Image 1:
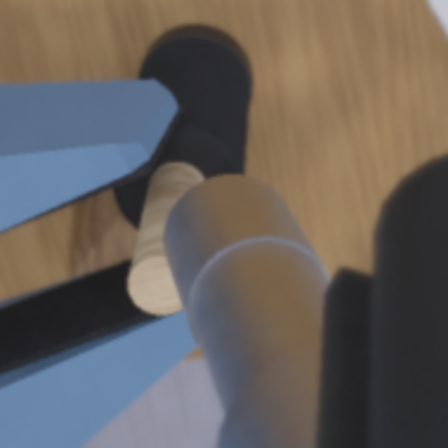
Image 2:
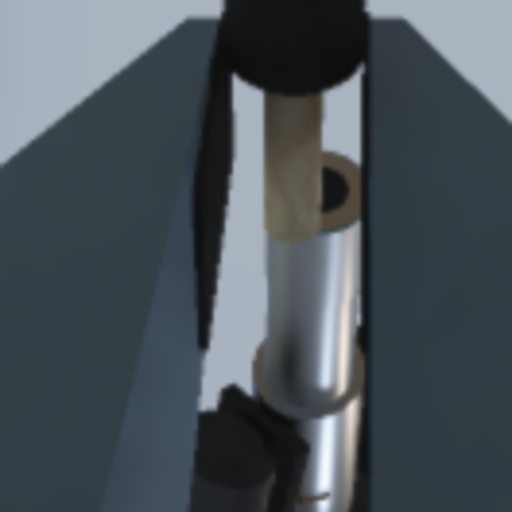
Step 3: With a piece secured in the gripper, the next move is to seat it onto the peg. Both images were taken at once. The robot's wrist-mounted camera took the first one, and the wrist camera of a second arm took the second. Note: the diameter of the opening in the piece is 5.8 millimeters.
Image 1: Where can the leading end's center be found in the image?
(228, 236)
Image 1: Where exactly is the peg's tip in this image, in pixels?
(161, 286)
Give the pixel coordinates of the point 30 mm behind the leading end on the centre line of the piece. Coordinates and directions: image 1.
(310, 412)
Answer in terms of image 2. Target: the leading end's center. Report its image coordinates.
(319, 189)
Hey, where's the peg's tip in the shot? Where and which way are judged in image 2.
(292, 224)
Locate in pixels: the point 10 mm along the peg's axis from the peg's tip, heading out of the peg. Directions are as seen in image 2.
(291, 299)
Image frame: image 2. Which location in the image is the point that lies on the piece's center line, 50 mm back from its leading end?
(304, 438)
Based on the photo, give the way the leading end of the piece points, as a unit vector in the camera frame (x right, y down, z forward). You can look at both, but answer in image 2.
[0.06, -0.69, -0.72]
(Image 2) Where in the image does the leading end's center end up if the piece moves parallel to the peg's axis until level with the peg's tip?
(320, 172)
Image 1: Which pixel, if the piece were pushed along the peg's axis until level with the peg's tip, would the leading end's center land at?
(229, 224)
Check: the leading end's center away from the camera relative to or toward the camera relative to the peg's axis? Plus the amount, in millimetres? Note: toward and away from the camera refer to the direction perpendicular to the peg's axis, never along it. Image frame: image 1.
toward, 6.4 mm
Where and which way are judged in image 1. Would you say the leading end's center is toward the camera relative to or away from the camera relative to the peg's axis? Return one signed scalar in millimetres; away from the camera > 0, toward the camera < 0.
-6.4
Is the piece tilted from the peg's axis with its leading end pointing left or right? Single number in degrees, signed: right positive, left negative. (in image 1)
-11
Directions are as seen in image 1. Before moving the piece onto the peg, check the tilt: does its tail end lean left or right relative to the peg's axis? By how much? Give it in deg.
right, 11 deg
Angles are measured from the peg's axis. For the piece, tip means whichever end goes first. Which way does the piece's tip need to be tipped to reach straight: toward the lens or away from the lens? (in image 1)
Toward the lens, by 6°.
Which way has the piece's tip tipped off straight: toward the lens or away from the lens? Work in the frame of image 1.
Away from the lens, by 6°.
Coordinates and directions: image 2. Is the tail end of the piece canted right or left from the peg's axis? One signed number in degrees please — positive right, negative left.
-1
